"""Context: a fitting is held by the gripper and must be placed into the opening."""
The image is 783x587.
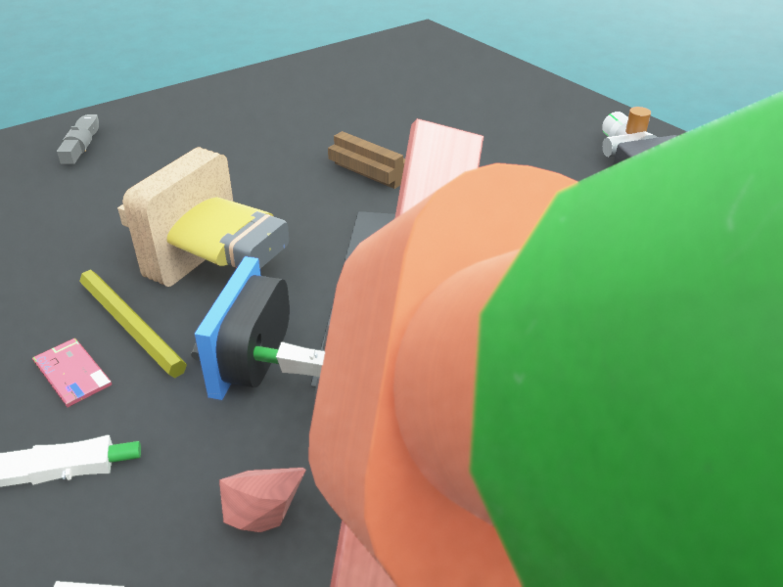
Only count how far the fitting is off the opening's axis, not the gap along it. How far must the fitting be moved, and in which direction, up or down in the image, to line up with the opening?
4.5 mm up
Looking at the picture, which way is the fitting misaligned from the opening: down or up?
Down
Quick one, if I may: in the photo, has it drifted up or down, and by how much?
Down, 4.5 mm
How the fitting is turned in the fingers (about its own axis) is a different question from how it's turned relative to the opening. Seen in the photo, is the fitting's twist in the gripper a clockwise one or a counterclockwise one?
It's a clockwise twist.
